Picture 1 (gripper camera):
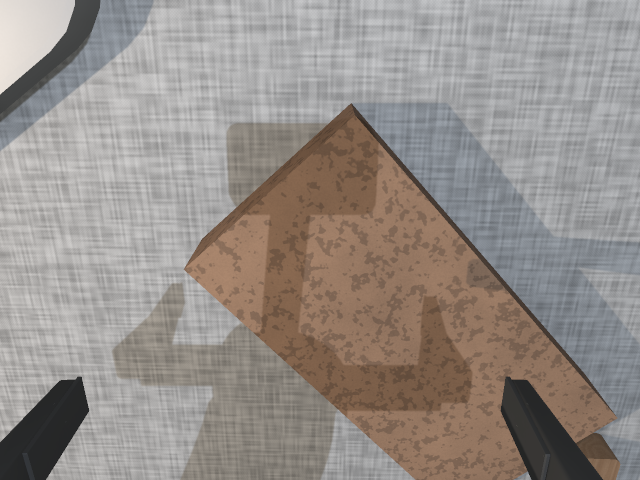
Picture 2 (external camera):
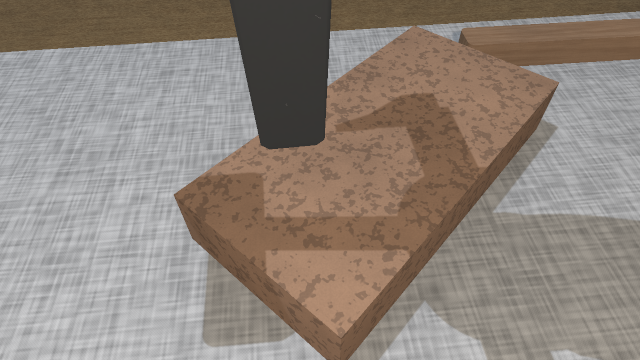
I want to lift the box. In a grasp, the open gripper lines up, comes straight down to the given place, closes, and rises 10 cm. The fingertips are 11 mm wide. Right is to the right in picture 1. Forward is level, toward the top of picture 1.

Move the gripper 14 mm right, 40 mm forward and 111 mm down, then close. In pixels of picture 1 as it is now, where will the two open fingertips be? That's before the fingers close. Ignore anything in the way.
(214, 150) and (467, 148)

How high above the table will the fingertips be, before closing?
27 mm

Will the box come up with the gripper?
No.
